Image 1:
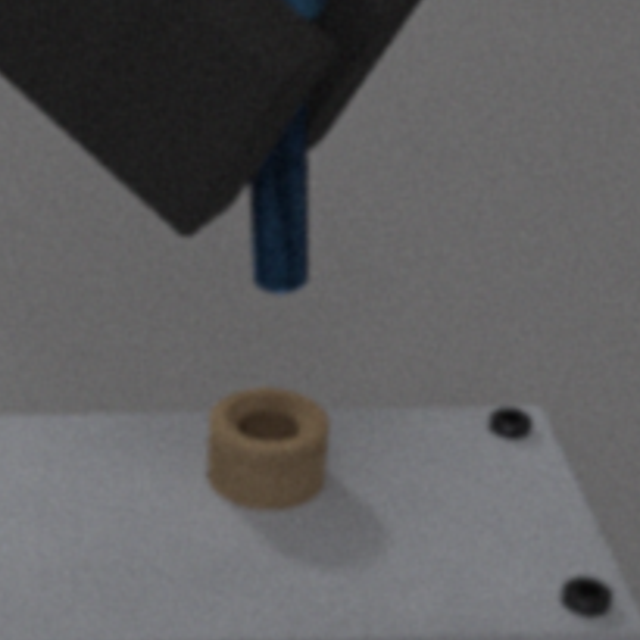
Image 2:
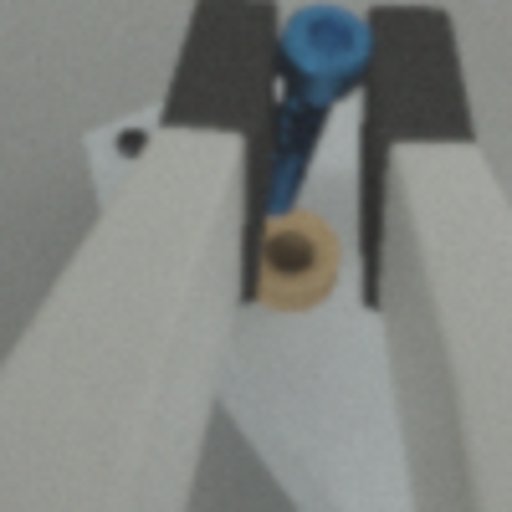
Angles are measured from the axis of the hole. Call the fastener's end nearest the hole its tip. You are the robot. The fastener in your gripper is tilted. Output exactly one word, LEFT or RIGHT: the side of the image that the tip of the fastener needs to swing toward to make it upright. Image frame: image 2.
RIGHT
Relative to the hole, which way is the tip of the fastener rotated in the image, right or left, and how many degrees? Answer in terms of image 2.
Left, 9 degrees
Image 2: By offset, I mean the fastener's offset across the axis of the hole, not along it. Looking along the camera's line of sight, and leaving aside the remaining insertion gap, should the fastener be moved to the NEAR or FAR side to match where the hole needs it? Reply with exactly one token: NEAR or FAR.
FAR
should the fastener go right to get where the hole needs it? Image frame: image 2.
yes
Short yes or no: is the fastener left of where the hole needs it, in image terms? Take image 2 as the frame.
Yes
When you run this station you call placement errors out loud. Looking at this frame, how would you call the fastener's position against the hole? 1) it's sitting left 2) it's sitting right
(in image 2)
1
